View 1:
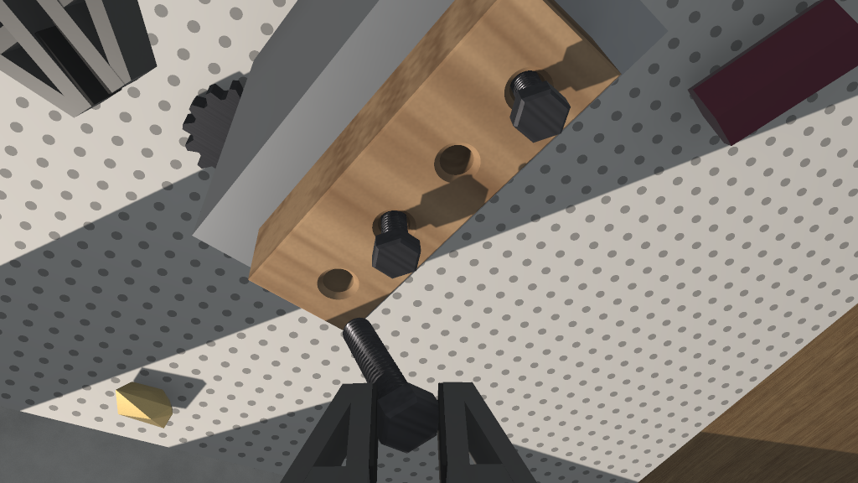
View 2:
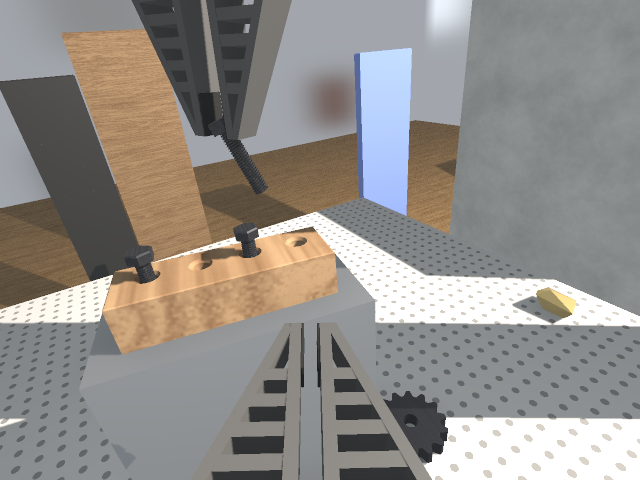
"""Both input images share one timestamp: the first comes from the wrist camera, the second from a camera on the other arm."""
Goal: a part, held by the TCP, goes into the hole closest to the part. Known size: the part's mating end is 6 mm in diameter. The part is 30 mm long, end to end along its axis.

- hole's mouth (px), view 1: [338, 284]
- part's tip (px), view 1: [357, 330]
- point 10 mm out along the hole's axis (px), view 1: [336, 313]
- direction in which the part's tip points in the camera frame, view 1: [-0.38, -0.39, 0.84]
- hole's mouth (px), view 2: [296, 241]
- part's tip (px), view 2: [262, 190]
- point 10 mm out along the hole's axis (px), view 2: [293, 221]
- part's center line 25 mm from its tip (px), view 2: [226, 131]
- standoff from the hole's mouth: 27 mm
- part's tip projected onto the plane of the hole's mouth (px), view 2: [272, 250]
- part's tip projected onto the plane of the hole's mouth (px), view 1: [357, 245]
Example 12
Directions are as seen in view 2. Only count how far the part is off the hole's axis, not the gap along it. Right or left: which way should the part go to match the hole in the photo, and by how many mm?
Right, 11 mm
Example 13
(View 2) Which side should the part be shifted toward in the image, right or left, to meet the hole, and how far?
Right, 11 mm
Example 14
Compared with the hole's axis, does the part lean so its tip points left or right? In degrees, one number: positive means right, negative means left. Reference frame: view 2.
21.0
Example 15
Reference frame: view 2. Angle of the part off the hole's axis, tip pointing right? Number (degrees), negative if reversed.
21.0
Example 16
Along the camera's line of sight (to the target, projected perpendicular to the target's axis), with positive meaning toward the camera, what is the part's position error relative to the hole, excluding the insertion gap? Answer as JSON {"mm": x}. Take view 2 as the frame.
{"mm": 5}
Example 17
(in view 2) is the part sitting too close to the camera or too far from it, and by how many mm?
too close to the camera, 5 mm
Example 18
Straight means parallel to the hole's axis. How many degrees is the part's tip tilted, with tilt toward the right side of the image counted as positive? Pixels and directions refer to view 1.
-16.6°
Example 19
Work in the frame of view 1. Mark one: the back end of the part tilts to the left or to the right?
right
